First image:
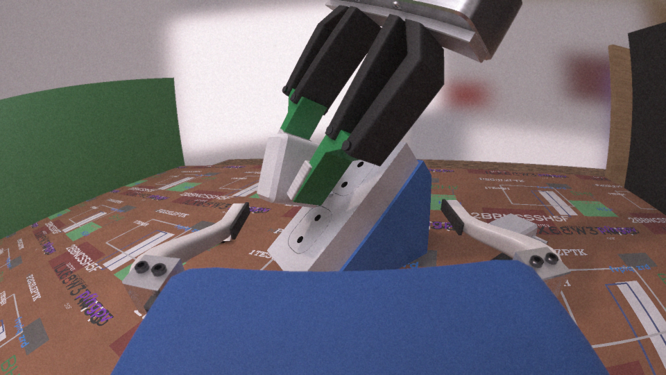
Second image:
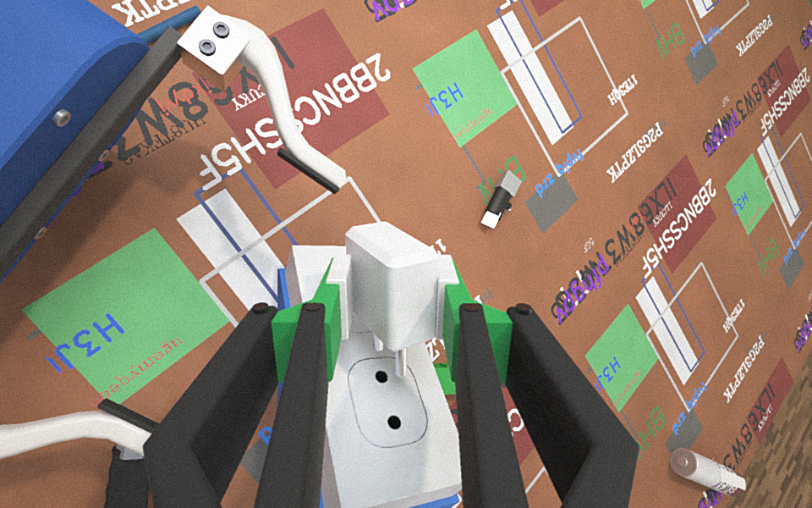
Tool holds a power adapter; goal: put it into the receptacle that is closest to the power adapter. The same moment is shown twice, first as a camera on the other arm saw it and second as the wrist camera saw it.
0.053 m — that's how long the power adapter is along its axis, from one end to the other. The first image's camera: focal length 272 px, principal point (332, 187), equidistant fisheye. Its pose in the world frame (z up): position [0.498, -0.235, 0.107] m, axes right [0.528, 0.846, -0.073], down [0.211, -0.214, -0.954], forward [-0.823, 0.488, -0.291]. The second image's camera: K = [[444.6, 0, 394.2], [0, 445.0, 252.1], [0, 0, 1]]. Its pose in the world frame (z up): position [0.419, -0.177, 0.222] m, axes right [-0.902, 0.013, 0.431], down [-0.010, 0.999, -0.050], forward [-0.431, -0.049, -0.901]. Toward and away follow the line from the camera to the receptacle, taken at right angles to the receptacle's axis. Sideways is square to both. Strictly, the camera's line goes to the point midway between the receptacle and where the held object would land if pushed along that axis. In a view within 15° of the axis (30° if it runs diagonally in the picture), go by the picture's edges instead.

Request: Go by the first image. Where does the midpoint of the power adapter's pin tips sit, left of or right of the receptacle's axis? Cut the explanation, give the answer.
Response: Left

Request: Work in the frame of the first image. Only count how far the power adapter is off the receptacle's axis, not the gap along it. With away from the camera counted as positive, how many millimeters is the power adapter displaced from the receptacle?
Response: -2.0 mm

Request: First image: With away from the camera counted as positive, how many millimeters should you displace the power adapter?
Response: 2.0 mm

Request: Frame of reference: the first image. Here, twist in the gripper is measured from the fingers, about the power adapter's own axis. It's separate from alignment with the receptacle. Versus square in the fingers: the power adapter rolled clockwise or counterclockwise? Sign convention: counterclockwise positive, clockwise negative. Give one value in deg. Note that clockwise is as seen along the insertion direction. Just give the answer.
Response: 29

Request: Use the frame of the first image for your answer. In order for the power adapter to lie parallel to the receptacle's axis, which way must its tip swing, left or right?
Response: Left

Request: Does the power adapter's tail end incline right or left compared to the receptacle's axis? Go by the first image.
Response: Left

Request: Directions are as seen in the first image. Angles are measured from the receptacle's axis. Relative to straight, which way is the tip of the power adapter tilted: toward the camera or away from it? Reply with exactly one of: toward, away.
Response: away

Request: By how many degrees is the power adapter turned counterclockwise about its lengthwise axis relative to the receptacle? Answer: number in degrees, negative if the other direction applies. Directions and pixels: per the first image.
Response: 8

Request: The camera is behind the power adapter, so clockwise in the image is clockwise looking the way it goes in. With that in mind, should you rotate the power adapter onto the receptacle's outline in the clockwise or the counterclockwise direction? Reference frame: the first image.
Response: Rotate it in the clockwise direction.
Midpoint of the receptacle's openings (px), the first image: (352, 174)
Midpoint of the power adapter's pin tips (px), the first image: (334, 180)
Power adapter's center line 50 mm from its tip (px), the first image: (272, 167)
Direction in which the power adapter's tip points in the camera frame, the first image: [0.71, 0.14, 0.69]
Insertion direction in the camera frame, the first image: [0.58, 0.61, 0.53]
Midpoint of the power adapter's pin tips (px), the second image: (389, 360)
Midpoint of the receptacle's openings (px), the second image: (387, 398)
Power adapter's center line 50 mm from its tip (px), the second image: (389, 245)
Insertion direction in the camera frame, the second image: [-0.33, 0.66, 0.67]
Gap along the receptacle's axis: 7.4 mm
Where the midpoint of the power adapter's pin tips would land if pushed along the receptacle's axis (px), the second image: (383, 369)
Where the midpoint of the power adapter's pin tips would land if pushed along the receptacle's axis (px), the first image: (340, 187)

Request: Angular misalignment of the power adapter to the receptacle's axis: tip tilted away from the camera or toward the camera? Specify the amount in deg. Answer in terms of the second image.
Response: Toward, 13°
